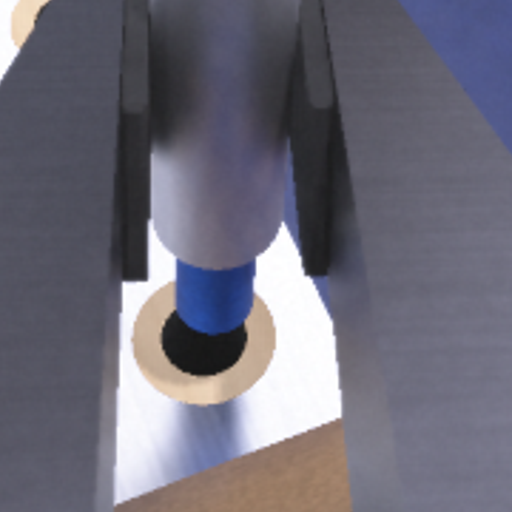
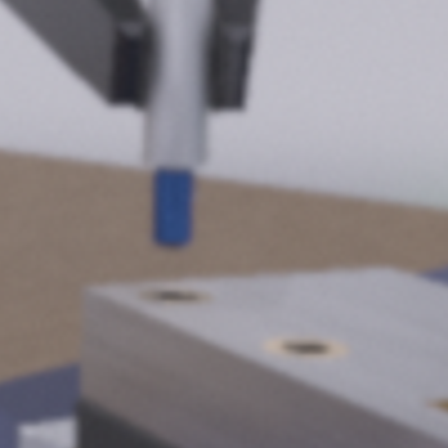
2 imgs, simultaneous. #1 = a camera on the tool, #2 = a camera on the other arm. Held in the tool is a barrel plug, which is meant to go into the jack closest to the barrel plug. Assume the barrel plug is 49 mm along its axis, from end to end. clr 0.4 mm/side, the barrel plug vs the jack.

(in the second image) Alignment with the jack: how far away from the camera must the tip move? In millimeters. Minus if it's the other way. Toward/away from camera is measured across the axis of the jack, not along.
-1.4
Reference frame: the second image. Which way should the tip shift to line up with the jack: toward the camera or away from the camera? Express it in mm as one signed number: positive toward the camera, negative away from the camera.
1.4
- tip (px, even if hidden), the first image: [214, 303]
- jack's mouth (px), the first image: [204, 337]
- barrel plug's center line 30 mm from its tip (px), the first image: [224, 21]
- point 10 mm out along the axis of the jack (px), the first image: [205, 255]
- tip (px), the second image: [171, 245]
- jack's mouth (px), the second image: [175, 296]
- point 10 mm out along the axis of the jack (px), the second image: [178, 222]
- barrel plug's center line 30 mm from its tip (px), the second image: [179, 19]
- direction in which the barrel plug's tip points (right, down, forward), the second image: [-0.04, 0.99, 0.14]
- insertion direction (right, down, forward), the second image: [-0.04, 0.99, 0.15]
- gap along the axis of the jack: 6.5 mm
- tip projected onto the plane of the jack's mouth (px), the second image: [169, 294]
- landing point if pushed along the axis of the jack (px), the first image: [212, 356]
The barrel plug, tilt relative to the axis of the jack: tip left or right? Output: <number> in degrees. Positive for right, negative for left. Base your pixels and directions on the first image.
0
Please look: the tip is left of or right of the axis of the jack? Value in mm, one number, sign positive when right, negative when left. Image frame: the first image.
0.6
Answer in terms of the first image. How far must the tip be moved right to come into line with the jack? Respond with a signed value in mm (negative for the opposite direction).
-0.6
